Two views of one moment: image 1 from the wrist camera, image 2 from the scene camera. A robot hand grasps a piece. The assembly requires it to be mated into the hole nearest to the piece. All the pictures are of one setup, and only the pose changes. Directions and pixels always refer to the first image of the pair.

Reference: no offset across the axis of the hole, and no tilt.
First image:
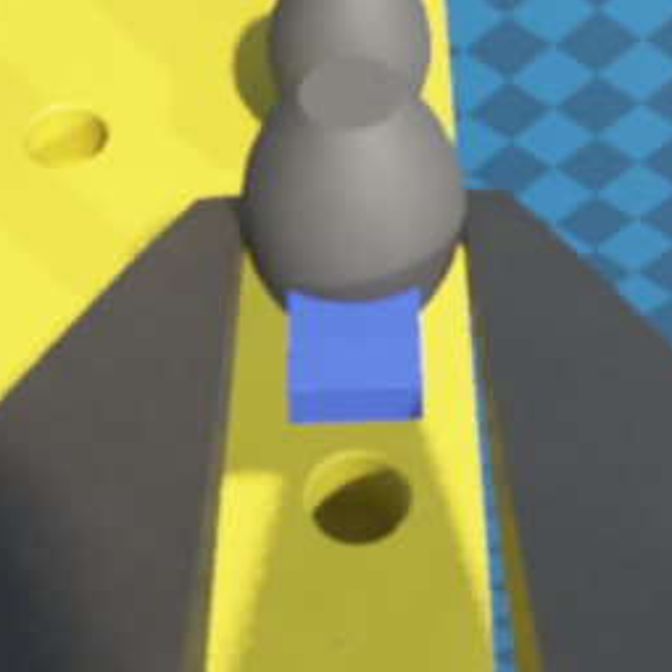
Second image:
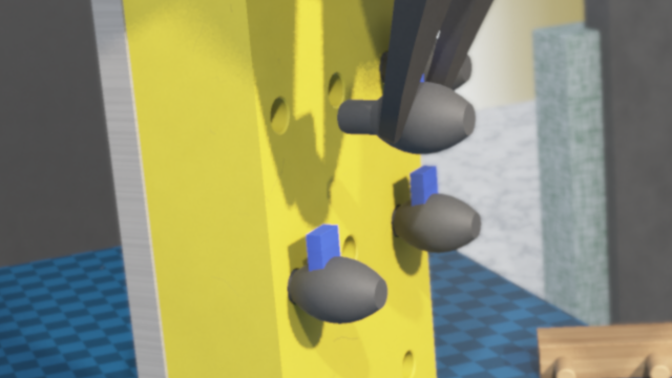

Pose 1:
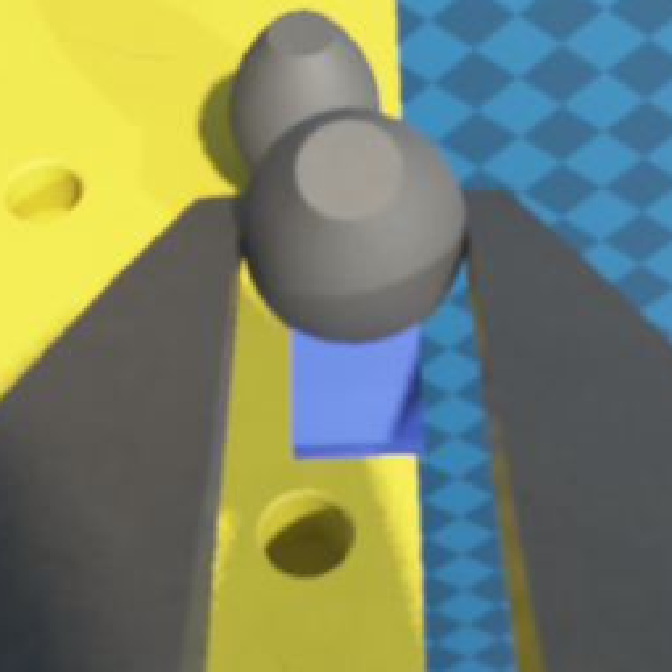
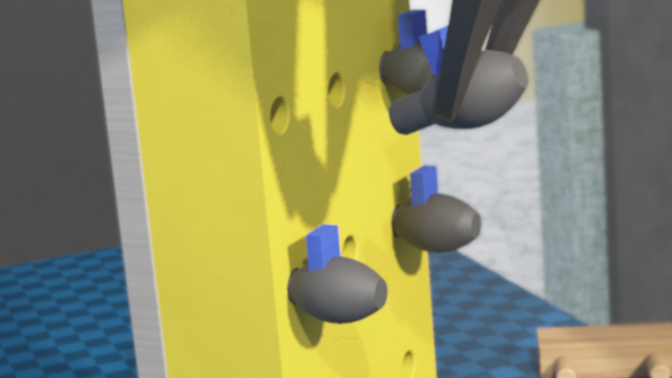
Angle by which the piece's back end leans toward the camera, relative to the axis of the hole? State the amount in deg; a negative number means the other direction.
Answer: 20.2
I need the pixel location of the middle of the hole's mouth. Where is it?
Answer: (305, 533)
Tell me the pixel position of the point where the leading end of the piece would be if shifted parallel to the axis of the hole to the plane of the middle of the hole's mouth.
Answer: (361, 539)

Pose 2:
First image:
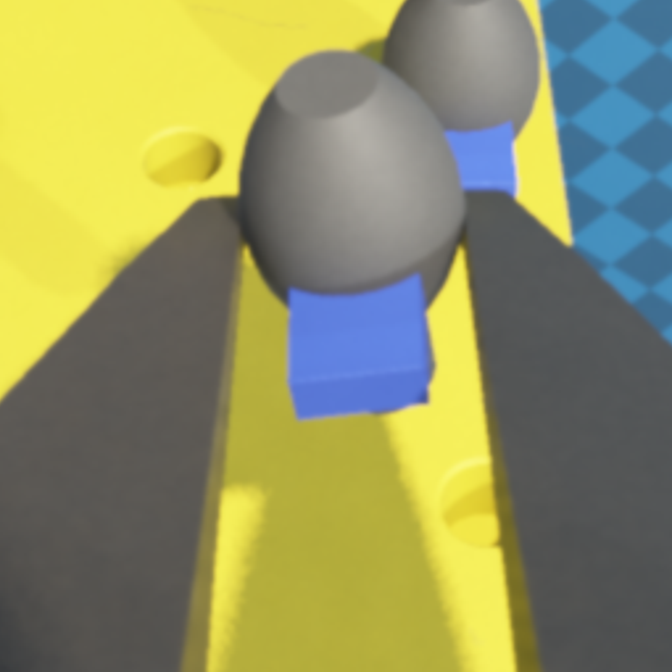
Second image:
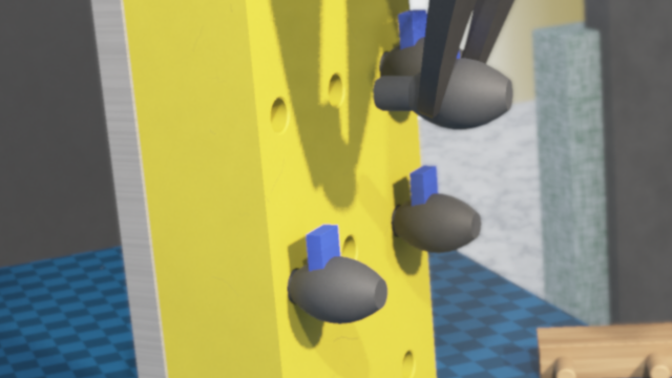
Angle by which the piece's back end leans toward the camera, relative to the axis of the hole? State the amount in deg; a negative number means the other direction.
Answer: -1.1
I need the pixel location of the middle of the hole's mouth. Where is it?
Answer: (487, 501)
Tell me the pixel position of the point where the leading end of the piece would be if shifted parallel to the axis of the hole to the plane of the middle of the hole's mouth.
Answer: (387, 542)

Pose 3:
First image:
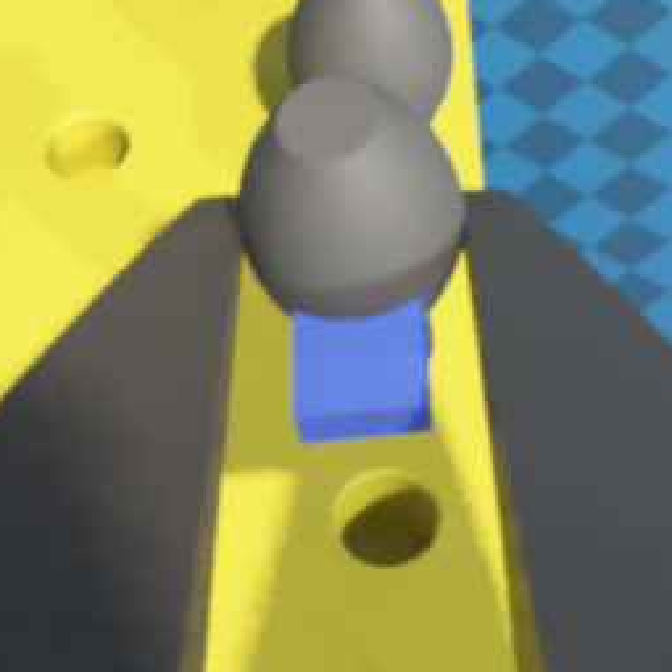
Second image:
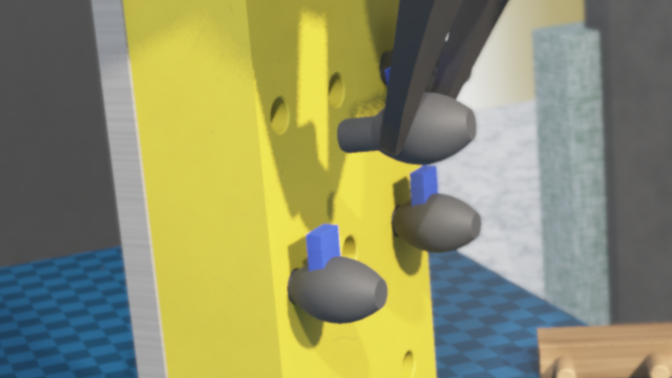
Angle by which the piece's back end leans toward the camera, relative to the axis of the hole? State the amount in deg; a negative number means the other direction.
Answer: 5.3
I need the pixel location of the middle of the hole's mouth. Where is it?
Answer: (386, 517)
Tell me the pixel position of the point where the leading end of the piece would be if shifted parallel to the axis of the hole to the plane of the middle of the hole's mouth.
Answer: (392, 468)

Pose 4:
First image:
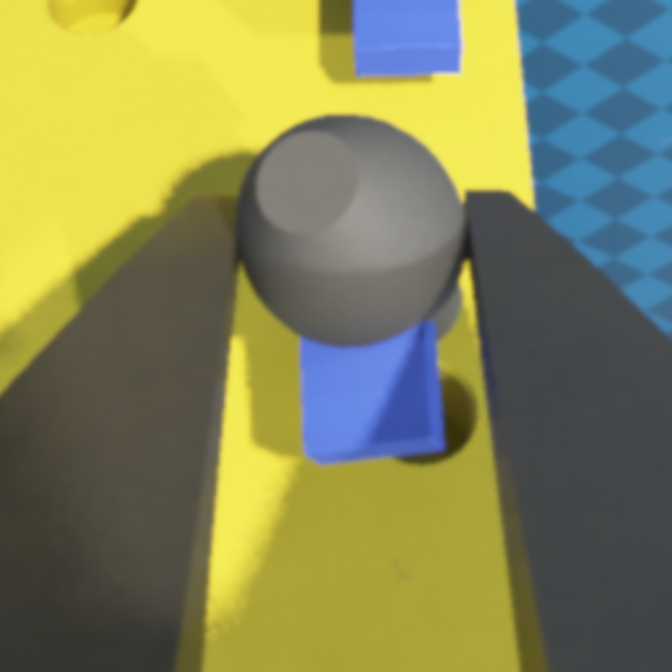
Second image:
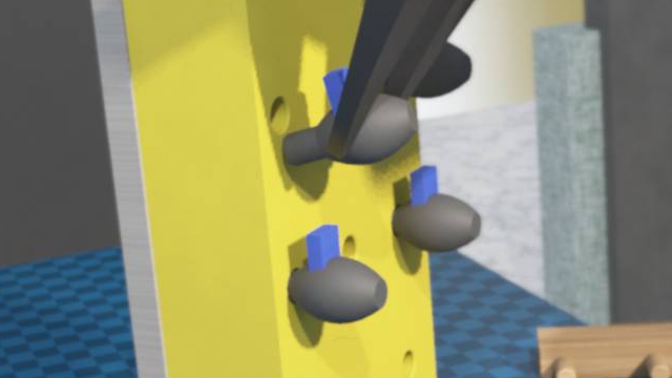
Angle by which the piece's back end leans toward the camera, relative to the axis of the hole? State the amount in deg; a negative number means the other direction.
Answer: 14.9
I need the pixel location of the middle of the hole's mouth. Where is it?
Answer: (420, 410)
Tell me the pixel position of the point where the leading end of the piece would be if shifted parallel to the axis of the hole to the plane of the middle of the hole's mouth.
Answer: (416, 311)

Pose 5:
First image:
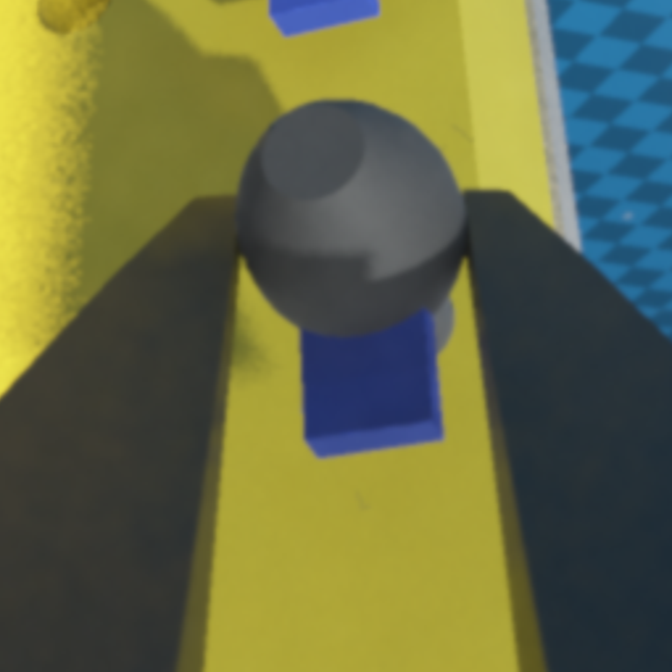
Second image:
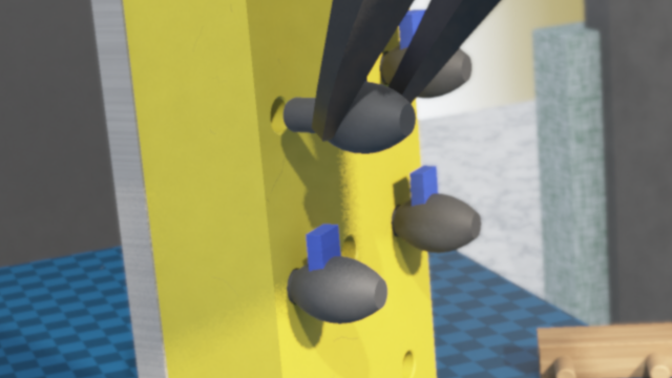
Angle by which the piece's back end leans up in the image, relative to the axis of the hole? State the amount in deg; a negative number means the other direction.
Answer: 0.4
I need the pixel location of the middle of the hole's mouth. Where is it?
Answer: (374, 346)
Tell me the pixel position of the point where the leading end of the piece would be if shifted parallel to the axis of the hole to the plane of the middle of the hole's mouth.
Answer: (428, 351)
